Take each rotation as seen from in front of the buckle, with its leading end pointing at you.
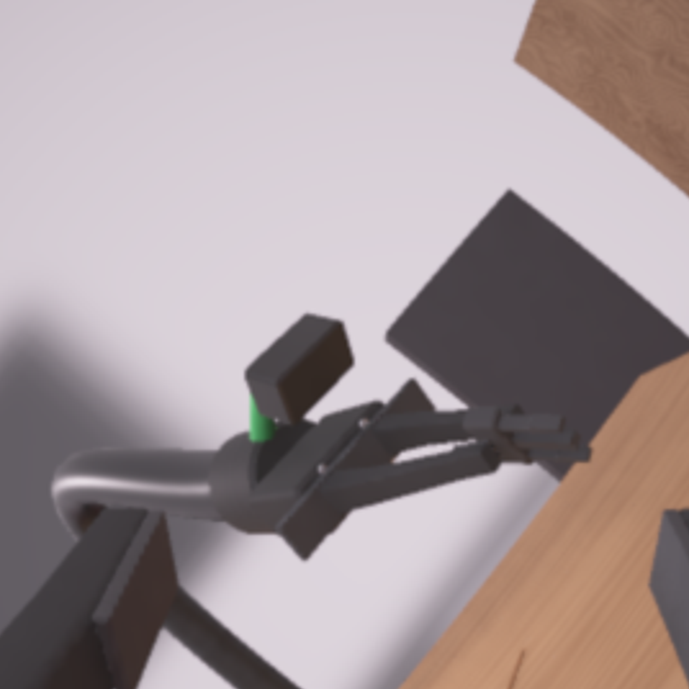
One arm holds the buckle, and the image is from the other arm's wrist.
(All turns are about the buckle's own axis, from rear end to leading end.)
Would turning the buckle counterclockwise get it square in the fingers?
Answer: No
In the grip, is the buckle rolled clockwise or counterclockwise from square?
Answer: Counterclockwise
